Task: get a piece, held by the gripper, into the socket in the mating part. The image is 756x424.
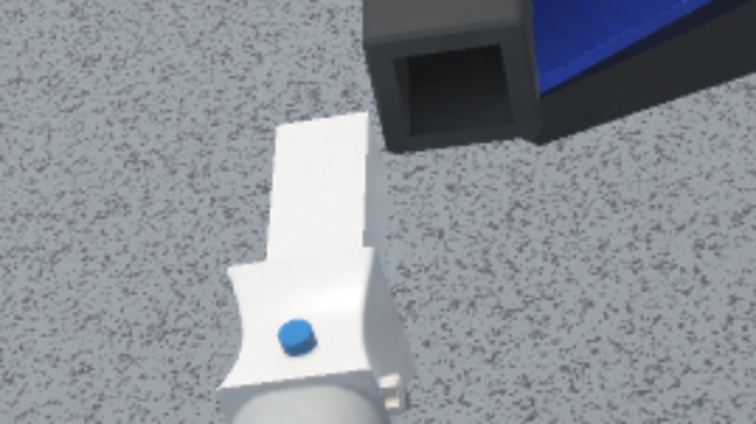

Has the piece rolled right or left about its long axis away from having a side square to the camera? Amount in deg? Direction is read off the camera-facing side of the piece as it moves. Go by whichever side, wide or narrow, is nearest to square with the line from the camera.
left, 16°
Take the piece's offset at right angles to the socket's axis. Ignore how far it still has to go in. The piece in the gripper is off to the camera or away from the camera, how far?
Away from the camera, 6 mm.
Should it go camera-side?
Yes.
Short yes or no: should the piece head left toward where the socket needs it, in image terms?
No
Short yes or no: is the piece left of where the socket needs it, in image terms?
Yes
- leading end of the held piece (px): [333, 149]
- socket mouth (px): [453, 91]
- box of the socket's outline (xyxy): [391, 43, 514, 137]
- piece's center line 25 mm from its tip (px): [320, 402]
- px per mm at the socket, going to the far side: 10.0
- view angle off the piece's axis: 44°
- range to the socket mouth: 16.0 cm
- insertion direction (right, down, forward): [0.02, -0.69, 0.72]
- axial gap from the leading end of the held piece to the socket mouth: 0 mm
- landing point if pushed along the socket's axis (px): [333, 147]
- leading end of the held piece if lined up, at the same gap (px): [454, 93]
